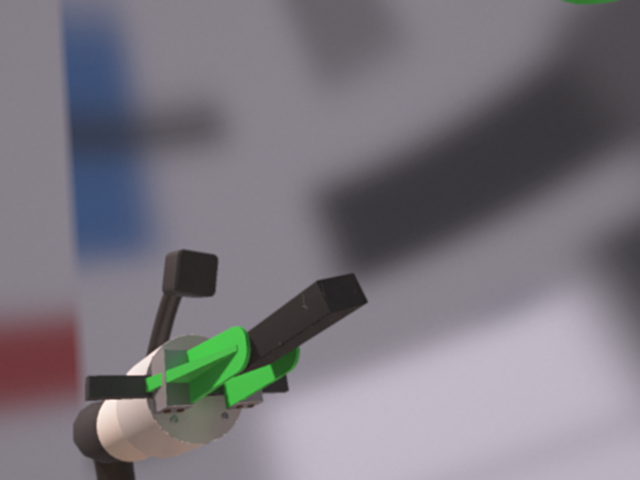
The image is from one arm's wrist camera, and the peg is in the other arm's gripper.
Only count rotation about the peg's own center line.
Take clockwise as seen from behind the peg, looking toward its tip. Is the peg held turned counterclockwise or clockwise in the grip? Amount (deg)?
Clockwise, 16°

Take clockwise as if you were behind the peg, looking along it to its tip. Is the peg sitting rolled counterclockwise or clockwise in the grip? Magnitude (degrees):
Clockwise, 16°

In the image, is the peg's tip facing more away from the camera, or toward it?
Toward

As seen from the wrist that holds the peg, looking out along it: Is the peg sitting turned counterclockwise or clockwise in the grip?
Clockwise

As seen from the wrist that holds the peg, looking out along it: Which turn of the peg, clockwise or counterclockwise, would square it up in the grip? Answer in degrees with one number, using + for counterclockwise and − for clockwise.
16
